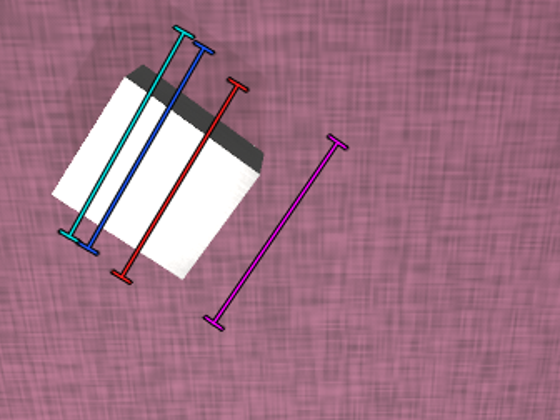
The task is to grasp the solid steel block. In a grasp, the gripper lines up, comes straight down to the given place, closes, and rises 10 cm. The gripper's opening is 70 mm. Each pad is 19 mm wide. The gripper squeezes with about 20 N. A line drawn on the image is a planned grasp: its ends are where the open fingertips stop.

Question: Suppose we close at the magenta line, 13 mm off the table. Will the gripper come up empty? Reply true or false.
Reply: true
